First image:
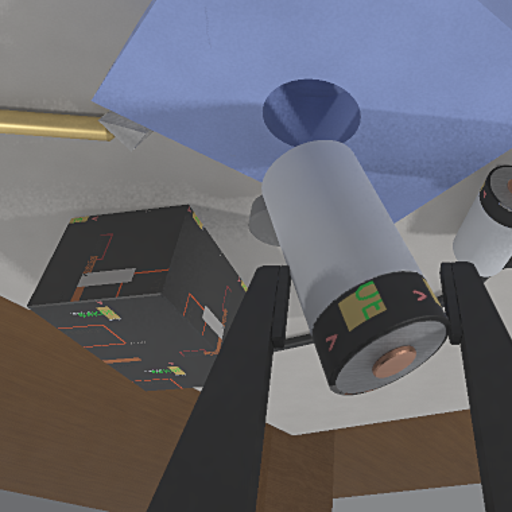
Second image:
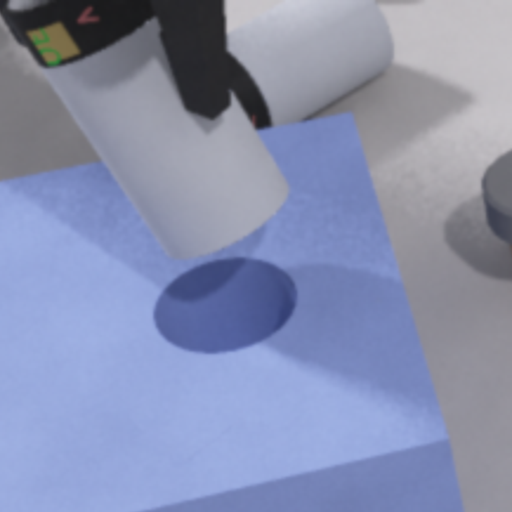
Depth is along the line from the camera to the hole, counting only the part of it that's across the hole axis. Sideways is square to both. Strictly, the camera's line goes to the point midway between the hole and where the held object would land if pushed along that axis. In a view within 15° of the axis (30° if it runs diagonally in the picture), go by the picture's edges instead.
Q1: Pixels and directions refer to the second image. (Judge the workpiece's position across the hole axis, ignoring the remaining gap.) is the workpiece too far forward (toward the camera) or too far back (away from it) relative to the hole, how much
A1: too far back, 4.1 mm
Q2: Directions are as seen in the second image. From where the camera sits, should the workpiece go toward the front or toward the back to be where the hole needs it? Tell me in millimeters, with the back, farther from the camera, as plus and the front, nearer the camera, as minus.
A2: -4.1 mm
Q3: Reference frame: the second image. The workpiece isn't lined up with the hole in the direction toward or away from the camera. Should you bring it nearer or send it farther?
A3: Nearer
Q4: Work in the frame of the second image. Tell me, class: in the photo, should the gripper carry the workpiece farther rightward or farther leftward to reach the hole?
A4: It should carry it farther leftward.
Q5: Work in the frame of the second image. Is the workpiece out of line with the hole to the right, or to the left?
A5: right
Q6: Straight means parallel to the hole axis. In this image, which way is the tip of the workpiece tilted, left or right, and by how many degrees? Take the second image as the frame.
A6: Right, 15 degrees
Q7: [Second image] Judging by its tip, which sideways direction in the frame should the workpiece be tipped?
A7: Left
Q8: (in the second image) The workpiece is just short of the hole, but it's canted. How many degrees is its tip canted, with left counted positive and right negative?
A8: -15°
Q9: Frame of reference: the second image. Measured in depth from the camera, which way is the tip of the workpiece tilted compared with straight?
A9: Toward the camera
